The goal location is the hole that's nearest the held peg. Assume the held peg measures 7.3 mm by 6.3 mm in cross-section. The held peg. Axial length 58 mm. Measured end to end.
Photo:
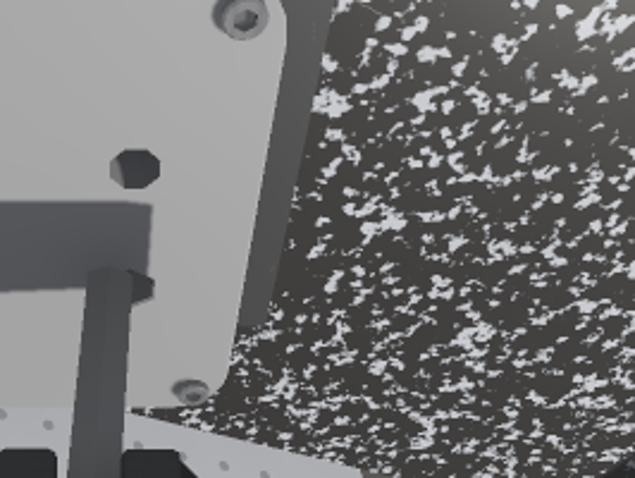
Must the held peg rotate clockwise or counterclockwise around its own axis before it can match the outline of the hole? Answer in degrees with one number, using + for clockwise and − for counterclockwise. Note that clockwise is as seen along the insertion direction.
0
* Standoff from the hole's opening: 0.0018 m
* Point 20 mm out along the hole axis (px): [135, 403]
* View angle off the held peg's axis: 56°
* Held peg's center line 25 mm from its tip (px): [96, 449]

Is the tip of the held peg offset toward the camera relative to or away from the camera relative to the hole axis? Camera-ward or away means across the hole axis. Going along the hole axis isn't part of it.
Toward

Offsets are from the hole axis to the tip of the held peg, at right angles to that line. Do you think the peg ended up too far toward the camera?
Yes

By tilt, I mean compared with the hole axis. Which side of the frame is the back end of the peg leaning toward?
Left

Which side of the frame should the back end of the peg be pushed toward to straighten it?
Right
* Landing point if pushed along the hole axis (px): [109, 271]
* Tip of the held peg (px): [110, 280]
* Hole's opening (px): [129, 289]

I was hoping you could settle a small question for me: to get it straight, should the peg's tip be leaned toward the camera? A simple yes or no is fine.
No

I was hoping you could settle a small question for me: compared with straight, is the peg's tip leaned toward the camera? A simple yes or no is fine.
Yes
